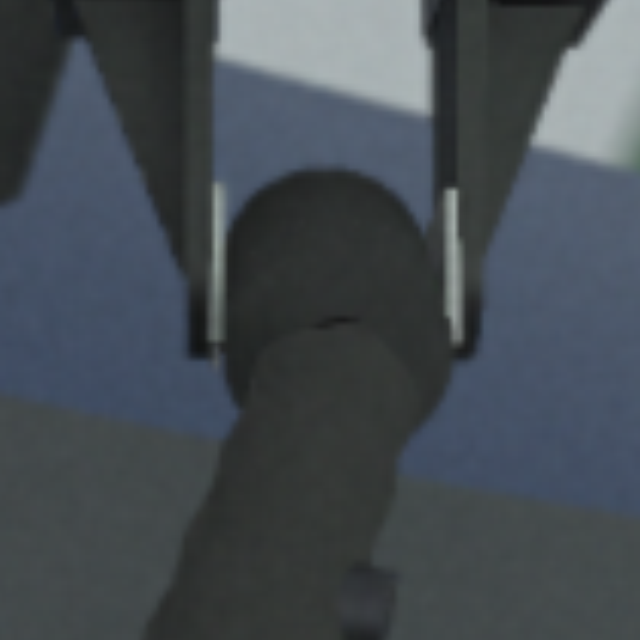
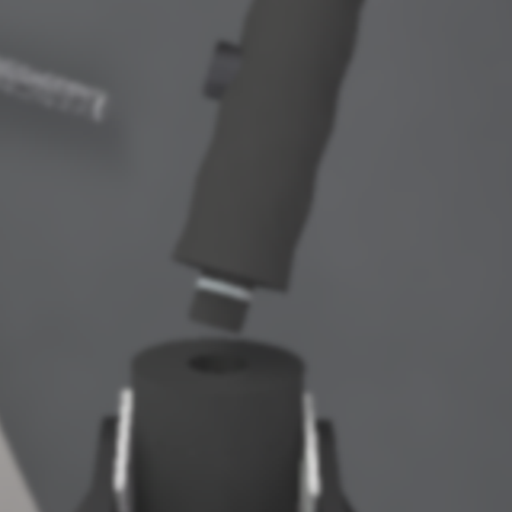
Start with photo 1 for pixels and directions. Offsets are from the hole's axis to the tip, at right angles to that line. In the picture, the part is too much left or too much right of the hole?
Too much right
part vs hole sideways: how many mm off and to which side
1.1 mm, right
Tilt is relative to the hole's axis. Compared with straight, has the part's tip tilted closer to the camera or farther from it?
Closer to the camera.
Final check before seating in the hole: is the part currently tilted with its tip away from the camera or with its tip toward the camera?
It is tilted with its tip 14° toward the camera.
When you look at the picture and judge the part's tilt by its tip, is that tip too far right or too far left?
The tip is too far right.
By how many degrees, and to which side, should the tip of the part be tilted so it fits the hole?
19° to the left
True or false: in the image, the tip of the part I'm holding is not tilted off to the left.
True
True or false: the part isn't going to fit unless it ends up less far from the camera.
False
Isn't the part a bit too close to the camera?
Yes
